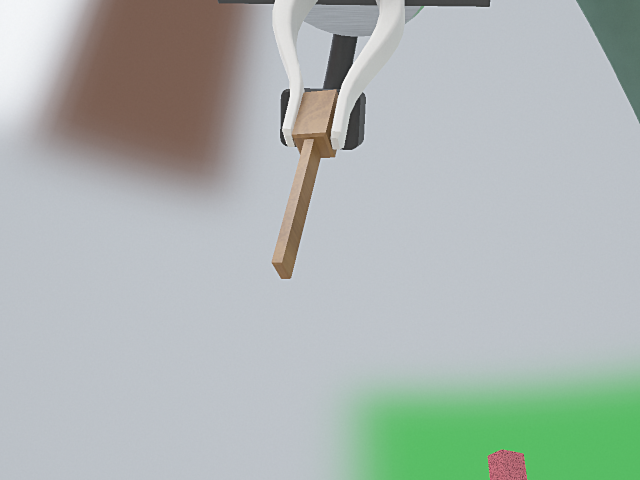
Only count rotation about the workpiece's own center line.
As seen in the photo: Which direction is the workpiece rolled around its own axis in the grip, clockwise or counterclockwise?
counterclockwise
